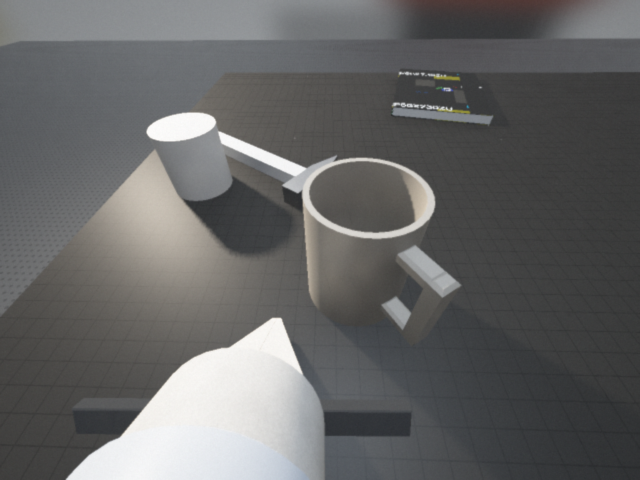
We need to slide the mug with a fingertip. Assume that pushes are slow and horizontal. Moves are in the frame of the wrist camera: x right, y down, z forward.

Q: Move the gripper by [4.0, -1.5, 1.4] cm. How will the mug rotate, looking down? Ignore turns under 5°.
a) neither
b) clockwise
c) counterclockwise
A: a
